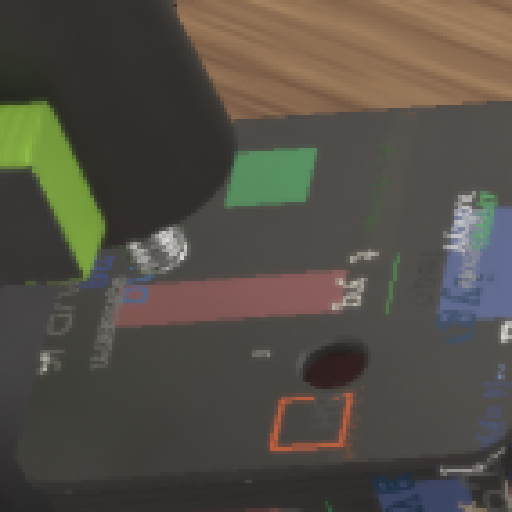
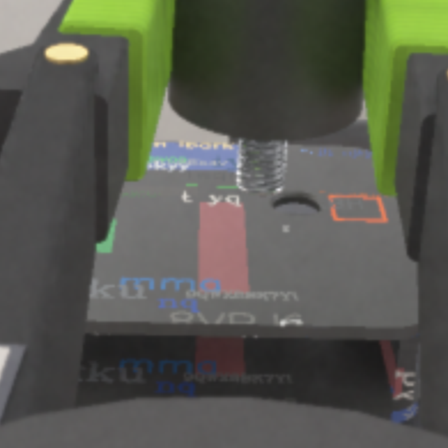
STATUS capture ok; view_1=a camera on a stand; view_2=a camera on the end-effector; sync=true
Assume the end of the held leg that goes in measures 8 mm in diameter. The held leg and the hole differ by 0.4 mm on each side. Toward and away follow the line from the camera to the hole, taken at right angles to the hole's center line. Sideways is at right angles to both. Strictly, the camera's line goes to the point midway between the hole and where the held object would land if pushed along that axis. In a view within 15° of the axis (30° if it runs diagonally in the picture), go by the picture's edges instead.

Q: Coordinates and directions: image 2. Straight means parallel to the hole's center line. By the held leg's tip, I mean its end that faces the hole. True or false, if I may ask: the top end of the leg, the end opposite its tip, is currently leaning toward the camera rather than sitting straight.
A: True
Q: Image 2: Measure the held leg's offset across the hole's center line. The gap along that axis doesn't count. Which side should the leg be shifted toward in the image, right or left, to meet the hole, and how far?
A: Right, 6.5 mm
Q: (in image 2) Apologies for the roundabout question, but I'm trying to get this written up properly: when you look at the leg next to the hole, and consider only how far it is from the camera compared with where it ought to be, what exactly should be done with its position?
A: Move it farther from the camera
